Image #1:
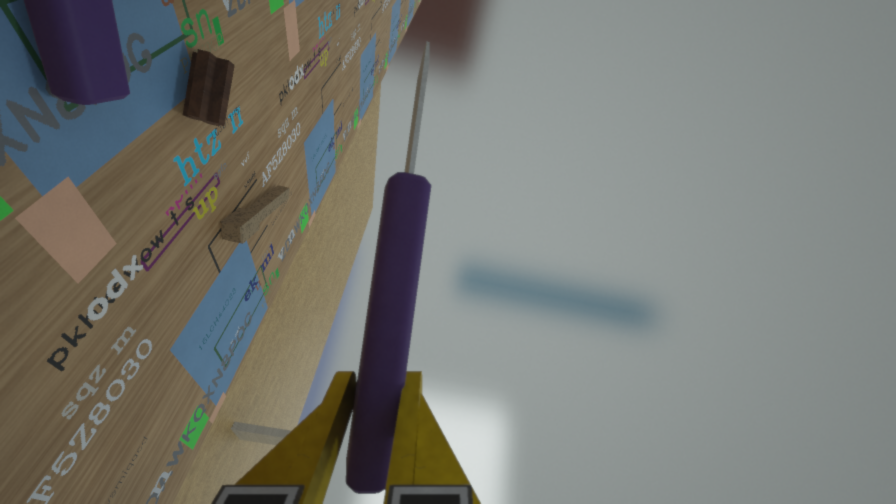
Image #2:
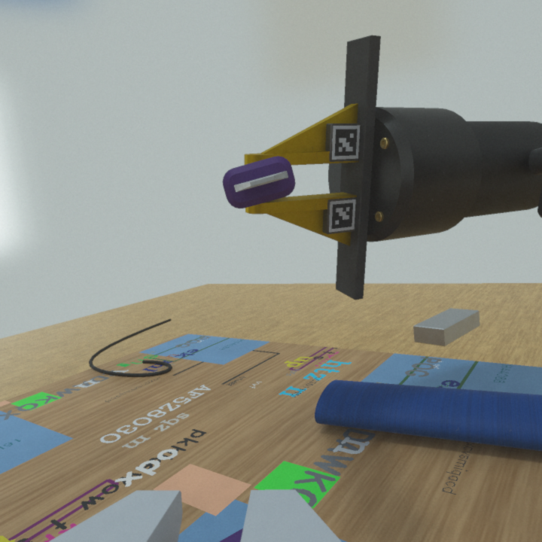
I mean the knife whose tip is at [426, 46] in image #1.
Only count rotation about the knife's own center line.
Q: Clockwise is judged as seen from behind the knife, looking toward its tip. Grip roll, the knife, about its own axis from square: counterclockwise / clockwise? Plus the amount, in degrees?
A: 15° clockwise
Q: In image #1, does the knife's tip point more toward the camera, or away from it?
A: away
